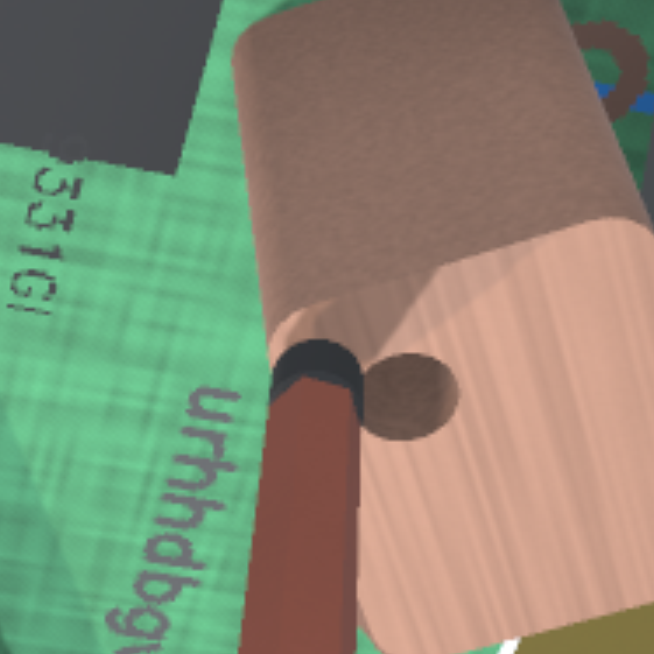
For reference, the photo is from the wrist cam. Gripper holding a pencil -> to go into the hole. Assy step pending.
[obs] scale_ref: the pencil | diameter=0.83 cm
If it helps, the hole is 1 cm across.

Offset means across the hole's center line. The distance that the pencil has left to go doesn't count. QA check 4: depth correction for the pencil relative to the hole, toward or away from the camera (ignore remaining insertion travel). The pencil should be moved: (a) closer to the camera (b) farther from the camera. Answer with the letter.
b

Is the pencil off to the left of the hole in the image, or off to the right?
It's off to the left.

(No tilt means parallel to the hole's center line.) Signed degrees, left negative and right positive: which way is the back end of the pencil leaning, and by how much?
-5°

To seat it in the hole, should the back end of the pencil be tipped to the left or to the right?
right

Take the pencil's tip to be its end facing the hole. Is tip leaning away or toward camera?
away
